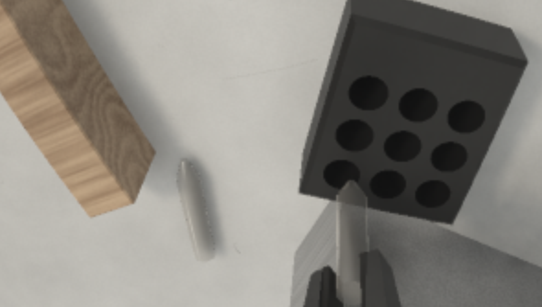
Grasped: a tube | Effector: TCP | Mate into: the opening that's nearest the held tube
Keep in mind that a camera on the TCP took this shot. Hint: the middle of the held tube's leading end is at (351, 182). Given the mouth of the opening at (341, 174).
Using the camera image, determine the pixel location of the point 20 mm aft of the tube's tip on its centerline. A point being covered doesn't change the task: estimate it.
(351, 227)
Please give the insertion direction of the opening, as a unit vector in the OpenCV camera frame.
[-0.03, -0.54, 0.84]
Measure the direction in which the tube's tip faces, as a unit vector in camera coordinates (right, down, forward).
[-0.04, -0.54, 0.84]
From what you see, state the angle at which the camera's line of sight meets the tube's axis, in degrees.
38
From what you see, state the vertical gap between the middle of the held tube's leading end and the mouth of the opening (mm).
1
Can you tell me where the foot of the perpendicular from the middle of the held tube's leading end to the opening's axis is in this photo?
(341, 176)
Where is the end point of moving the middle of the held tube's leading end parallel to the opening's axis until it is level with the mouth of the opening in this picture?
(351, 180)
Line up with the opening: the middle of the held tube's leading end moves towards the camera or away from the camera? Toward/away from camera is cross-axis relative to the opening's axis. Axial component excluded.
towards
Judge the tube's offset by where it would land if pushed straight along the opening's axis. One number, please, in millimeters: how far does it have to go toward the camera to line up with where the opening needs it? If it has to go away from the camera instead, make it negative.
+2 mm
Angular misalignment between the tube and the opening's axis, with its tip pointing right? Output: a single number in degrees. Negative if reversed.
-1
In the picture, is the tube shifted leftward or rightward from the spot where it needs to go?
It's shifted rightward.
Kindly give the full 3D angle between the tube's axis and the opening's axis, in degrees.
1
